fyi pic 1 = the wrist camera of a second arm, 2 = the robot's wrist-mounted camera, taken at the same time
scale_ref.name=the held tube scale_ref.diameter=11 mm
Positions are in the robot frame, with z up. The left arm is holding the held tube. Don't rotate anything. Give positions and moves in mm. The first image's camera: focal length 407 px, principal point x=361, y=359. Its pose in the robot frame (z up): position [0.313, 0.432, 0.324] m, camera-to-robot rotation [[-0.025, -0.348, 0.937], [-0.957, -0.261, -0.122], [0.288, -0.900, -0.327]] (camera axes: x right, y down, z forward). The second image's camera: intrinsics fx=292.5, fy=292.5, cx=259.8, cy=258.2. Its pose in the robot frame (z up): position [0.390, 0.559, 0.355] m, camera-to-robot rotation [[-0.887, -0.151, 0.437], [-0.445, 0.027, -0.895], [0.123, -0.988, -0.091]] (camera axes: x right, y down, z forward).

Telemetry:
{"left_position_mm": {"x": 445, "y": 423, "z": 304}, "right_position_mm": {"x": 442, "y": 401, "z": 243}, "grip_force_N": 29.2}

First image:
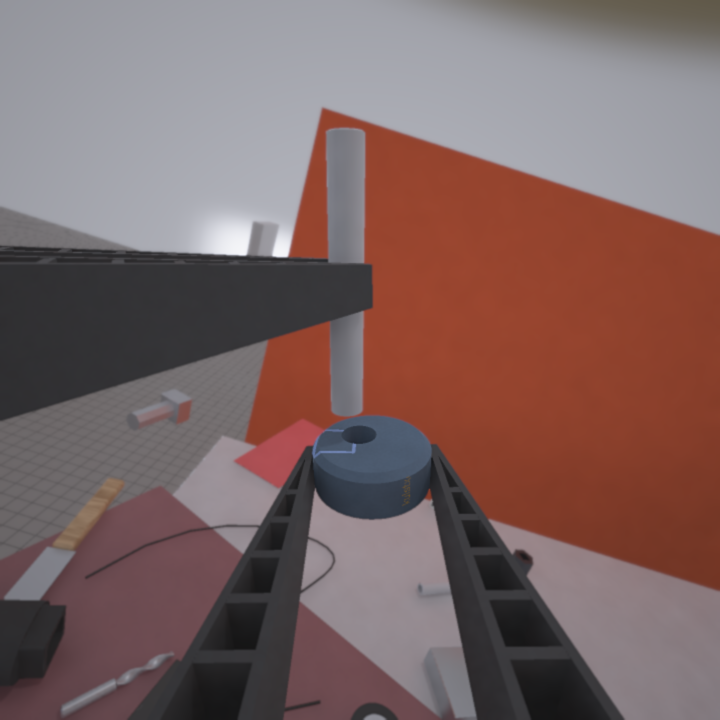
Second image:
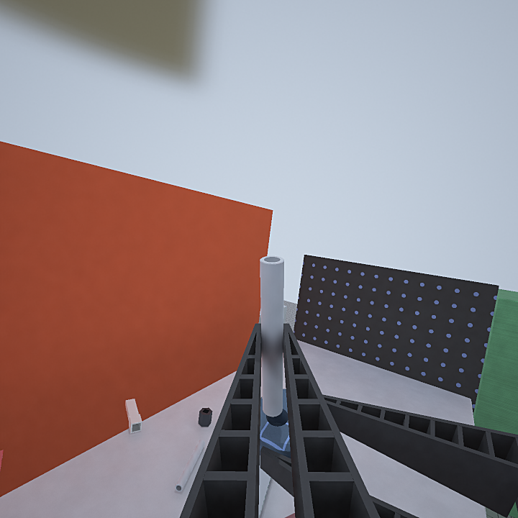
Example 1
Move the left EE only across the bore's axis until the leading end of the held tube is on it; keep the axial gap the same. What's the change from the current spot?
{"x": -1, "y": -4, "z": 1}
